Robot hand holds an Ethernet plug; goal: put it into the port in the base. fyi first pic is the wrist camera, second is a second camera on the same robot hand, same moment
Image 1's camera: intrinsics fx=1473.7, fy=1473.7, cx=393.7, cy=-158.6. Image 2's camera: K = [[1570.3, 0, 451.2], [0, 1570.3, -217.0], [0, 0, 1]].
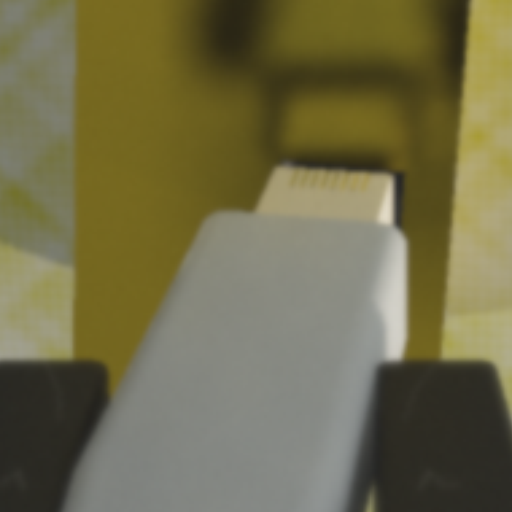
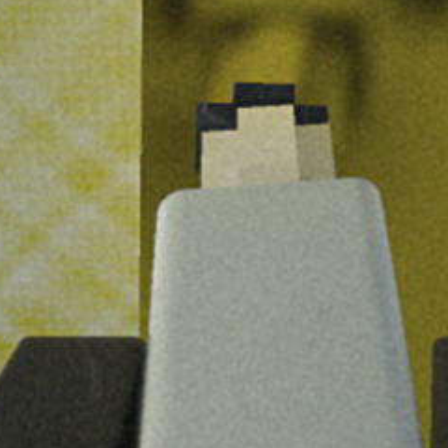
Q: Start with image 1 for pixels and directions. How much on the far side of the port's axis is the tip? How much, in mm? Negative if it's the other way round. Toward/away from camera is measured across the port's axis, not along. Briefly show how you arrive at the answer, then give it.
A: Image 1: tip at [334, 199], port at [341, 199]
Image 2: tip at [267, 158], port at [262, 139]
Let g be the gap along the axis, d the offset away from image 1's camera, and s the offset to the right in image 1
s ≈ -0.7 mm
In image 1 it looks 0.2 mm out along the axis: 0.49 g + 0.87 d = 0.2
In image 2 it looks 1.7 mm out along the axis: 0.49 g - 0.87 d - 0.06 s = 1.7
Solving: g = 1.9 mm, d = -0.8 mm
Answer: -0.8

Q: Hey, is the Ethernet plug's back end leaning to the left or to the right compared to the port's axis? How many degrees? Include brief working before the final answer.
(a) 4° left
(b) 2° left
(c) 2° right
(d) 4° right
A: Tip at [334, 199]
30 mm back along its center line: [268, 381]
If it were straight, that would be at [294, 386]
The difference has a component of 26.6 px to the left
At about 12.52 px/mm, that's 26.6 / 12.52 = 2.1 mm
Its back end leans asin(2.1 / 30) = 4° that way, so its tip points to the right
Answer: a

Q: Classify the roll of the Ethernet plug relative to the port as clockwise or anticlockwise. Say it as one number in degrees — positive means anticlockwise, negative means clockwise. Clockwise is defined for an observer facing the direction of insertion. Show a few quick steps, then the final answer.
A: Across its tip, its midline runs from [277, 196] to [392, 203]
Matched to the port, that would run from [277, 192] to [391, 207]
So it's rolled about 4° anticlockwise
Answer: 4

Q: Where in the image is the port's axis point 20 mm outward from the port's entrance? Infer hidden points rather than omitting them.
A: [318, 312]

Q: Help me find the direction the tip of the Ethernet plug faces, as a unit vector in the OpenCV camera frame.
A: [0.14, -0.25, 0.96]

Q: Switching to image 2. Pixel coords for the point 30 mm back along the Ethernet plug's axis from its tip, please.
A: [277, 365]

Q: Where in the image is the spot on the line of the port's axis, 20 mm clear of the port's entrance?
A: [250, 261]

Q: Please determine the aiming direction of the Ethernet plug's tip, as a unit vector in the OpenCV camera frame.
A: [-0.14, -0.29, 0.95]

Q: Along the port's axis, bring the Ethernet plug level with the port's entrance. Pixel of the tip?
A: [268, 148]

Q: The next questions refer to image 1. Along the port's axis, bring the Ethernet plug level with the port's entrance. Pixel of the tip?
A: [336, 190]

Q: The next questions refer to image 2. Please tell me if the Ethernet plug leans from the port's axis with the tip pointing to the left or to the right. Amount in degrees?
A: left, 4°
